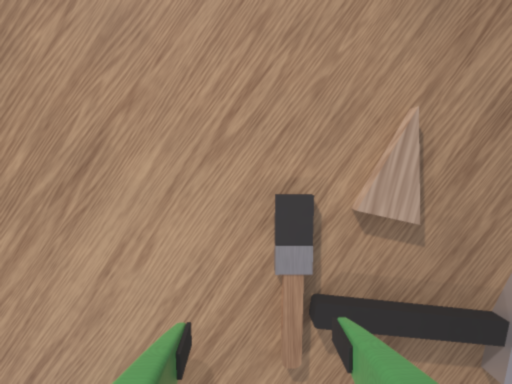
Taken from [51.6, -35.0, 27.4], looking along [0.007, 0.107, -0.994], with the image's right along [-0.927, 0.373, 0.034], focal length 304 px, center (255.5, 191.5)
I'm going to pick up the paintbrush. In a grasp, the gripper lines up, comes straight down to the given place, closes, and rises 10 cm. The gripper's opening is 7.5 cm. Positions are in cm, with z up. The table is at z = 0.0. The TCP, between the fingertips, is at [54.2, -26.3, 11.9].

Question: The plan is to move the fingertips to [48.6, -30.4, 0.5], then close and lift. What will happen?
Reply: It's held firmly, and lifts cleanly.
